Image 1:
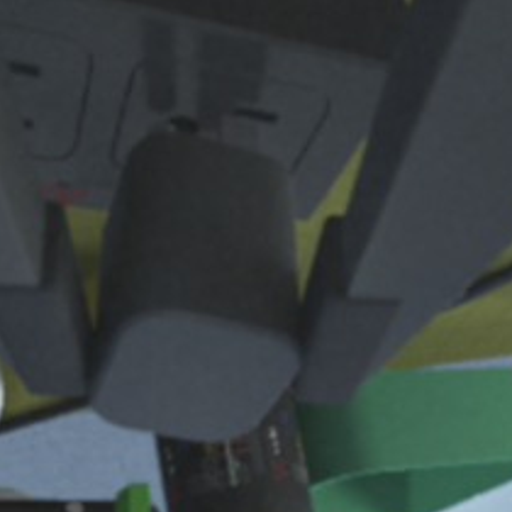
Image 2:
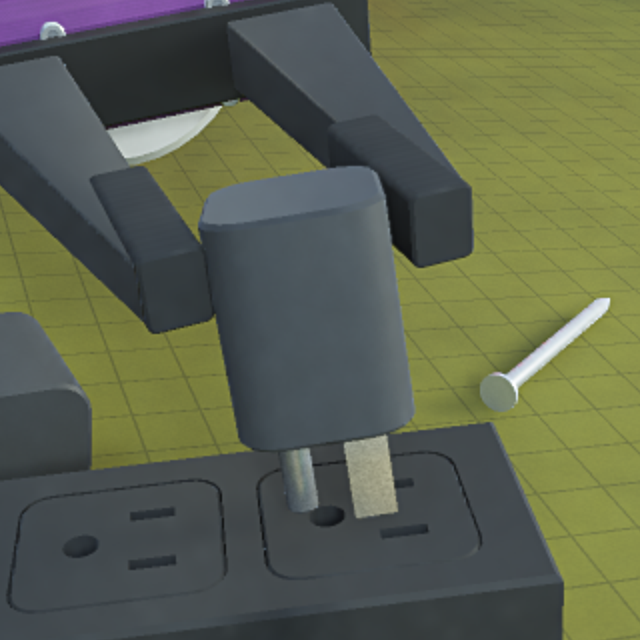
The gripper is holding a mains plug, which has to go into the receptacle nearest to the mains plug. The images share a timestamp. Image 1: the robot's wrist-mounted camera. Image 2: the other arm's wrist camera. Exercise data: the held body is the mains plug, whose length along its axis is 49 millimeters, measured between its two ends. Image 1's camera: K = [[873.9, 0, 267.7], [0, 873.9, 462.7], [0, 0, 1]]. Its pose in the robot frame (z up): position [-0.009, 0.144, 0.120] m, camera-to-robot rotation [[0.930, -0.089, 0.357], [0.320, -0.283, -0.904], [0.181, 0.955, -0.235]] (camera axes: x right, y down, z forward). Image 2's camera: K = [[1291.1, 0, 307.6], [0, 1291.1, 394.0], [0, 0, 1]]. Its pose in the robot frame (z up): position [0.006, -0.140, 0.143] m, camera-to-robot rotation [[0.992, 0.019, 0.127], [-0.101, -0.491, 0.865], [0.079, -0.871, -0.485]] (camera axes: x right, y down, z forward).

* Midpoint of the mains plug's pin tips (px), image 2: (341, 502)
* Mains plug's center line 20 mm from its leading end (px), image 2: (321, 381)
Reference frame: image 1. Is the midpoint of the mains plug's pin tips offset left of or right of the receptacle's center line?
Left
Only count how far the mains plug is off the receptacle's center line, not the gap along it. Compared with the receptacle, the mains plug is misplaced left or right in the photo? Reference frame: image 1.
Left
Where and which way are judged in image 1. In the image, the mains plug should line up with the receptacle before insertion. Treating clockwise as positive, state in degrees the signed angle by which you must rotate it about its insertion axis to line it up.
-4°
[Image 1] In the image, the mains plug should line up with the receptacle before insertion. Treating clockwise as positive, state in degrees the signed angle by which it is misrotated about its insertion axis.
+4°
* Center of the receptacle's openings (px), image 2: (364, 511)
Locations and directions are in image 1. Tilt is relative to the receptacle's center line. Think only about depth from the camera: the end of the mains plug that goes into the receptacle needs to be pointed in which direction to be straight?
Toward the camera
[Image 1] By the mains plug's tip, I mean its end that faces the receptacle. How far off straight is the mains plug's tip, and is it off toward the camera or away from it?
11°, away from the camera
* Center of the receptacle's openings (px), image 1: (216, 133)
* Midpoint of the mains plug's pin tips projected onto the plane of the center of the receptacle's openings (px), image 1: (196, 129)
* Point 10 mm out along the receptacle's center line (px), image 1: (217, 185)
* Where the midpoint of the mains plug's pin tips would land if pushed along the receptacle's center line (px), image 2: (342, 513)
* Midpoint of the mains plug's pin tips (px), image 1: (196, 140)
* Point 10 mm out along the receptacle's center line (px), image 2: (360, 457)
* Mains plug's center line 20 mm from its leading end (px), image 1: (194, 232)
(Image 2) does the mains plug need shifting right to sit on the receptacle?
yes
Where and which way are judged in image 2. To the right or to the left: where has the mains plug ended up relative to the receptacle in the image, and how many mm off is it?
To the left, 3 mm
